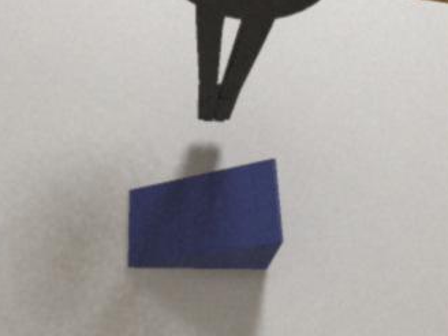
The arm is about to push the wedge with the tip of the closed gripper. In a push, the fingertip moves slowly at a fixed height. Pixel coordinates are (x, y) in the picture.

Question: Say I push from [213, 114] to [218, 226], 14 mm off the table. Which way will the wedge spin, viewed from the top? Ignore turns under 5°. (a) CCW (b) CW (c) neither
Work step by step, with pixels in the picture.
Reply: In the picture, it goes mostly down.
The center of mass is at [219, 219].
The push's line passes through the center of mass.
Pushing down, through the center of mass, slides it with almost no turn.
Answer: c
